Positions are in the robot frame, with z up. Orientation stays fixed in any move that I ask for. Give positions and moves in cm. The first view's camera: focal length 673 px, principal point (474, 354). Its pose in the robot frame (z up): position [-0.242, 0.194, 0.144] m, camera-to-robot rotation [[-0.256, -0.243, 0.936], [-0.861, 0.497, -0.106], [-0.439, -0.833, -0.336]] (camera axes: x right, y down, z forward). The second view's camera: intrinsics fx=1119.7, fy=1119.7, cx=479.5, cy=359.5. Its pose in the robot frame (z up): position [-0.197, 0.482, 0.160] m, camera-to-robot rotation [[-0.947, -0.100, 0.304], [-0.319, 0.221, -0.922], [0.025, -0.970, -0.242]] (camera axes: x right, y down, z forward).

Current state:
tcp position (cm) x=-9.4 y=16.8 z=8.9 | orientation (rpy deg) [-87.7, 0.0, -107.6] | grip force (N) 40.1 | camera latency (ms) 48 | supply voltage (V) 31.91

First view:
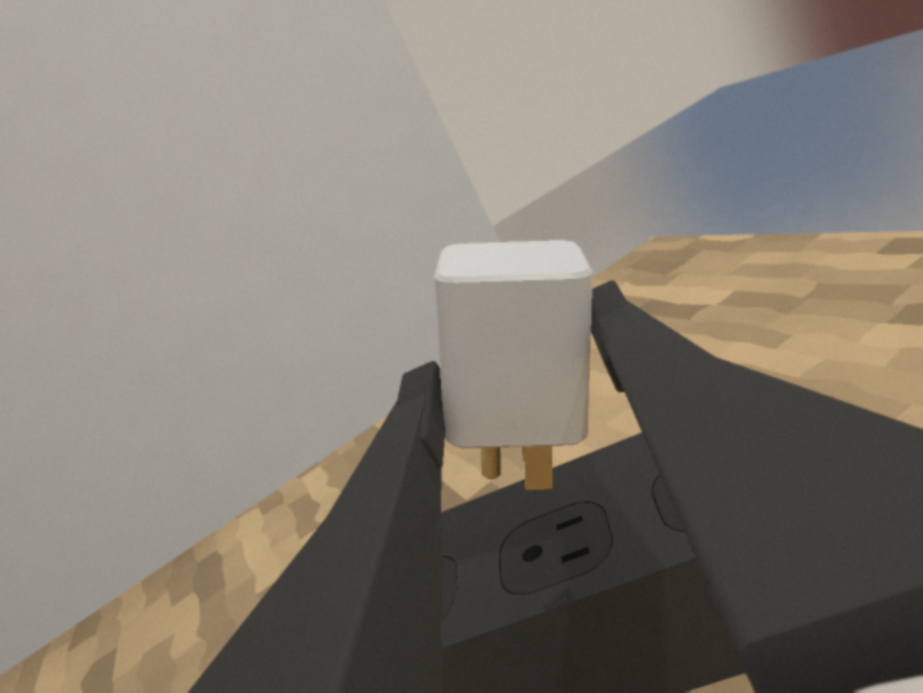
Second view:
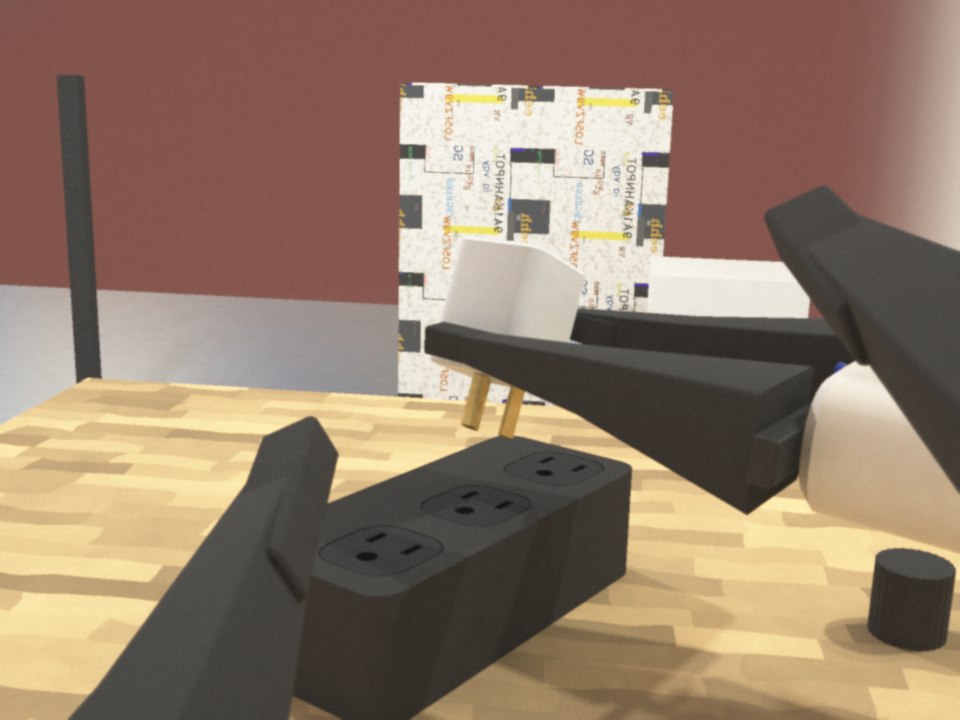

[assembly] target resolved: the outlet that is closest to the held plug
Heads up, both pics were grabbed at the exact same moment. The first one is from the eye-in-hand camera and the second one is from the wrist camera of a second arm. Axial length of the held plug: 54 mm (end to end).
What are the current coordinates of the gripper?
x=-9.4 y=16.8 z=8.9

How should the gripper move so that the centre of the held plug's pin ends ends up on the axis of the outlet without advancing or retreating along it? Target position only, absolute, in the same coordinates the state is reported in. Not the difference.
x=-9.4 y=16.8 z=8.9

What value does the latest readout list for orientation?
[-87.7, 0.0, -107.6]
